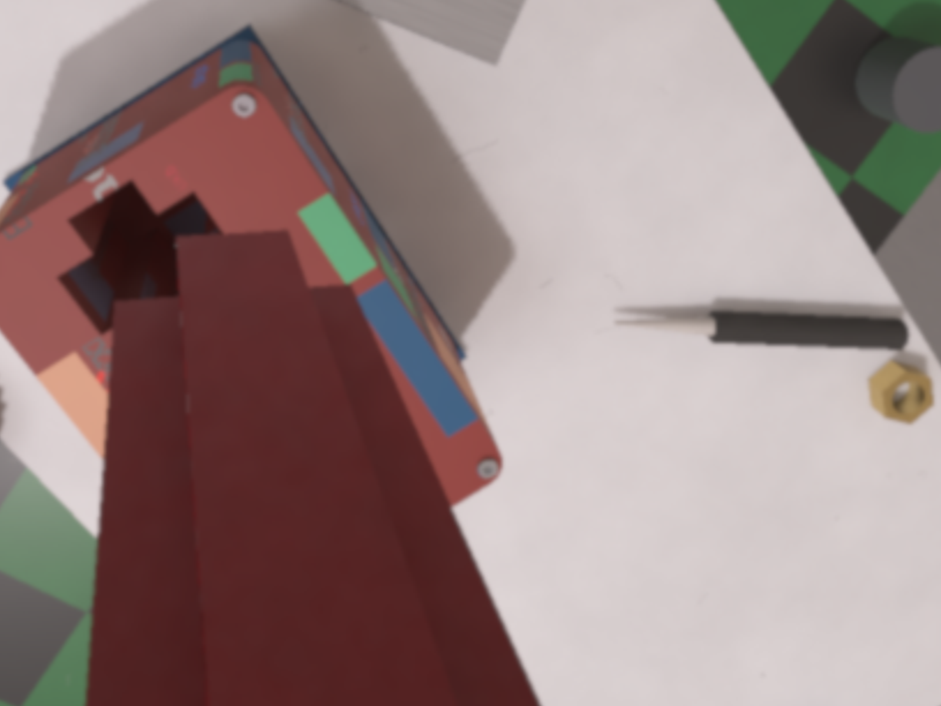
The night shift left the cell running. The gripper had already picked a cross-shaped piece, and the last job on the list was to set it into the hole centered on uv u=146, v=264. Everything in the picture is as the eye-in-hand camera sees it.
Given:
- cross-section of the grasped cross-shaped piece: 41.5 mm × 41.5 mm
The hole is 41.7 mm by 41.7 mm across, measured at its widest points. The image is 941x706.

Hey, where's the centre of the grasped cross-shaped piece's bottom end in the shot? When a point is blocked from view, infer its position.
(236,339)
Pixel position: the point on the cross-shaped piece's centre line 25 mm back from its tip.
(248,405)
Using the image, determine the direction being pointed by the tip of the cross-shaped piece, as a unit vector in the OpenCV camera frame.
[-0.20, -0.27, 0.94]
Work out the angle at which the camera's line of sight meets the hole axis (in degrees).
20.4
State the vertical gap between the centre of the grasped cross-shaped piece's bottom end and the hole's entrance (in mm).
89.1
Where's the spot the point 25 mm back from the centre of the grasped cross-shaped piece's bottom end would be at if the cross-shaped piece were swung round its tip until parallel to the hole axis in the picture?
(235,403)
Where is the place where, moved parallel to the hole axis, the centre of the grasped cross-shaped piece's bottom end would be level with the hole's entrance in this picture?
(238,198)
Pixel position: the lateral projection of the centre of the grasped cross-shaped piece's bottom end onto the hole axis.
(107,432)
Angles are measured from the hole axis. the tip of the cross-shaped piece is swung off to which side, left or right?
left
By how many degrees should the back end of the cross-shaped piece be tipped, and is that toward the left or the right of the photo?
4.5°, toward the left.
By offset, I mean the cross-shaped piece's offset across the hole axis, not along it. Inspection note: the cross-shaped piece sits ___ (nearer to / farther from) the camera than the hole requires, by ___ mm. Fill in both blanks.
Nearer to, 20.6 mm
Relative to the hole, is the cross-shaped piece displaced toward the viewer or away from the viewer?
Toward the viewer
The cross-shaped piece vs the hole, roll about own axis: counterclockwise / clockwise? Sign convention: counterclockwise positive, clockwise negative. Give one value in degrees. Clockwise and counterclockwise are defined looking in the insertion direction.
-31.3
